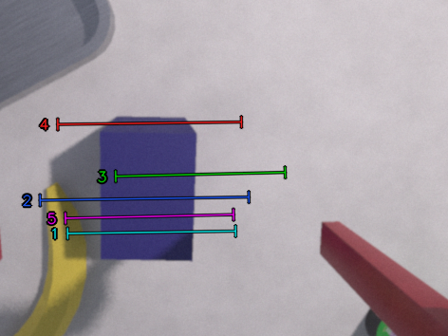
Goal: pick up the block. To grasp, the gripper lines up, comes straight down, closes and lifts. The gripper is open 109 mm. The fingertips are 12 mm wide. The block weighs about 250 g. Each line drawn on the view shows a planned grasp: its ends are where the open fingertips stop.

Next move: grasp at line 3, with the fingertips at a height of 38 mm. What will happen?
A finger hits the block on the way in.
